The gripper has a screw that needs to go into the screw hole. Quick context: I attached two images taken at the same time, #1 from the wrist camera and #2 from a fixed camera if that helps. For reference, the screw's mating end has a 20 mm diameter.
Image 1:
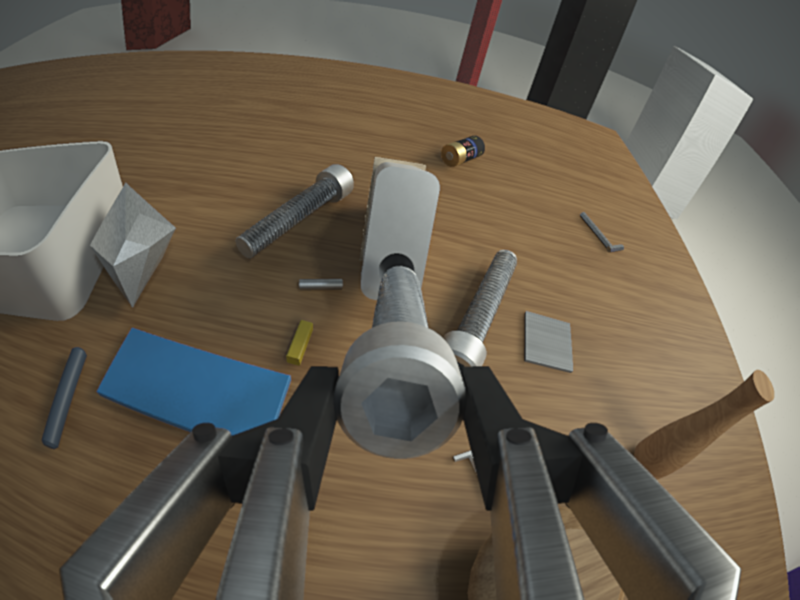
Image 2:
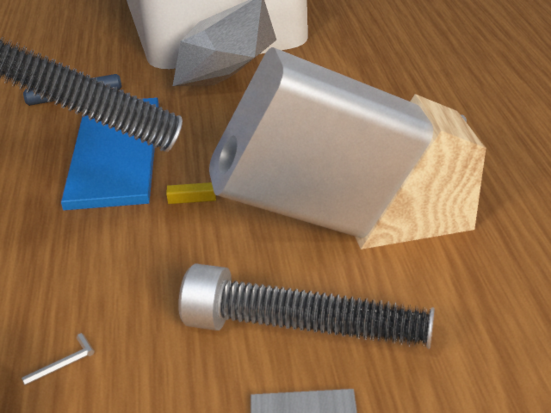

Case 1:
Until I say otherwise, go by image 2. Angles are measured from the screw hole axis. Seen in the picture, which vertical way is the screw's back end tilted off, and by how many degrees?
Up, 6°
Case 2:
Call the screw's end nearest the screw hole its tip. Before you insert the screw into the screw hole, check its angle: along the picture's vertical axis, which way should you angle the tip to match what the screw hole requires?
Up
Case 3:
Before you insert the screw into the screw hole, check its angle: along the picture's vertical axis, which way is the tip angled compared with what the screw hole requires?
Down
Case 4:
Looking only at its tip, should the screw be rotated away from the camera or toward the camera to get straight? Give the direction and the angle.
Away from the camera, 2°
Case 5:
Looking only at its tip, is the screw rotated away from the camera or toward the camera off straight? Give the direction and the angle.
Toward the camera, 2°
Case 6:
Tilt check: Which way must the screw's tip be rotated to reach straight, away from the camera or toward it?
The tip must be rotated 2° away from the camera.
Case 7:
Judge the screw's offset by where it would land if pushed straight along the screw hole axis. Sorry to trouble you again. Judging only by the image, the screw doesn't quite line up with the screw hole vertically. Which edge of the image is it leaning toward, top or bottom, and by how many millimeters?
Top, 1 mm
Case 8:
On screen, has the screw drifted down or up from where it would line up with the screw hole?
Up
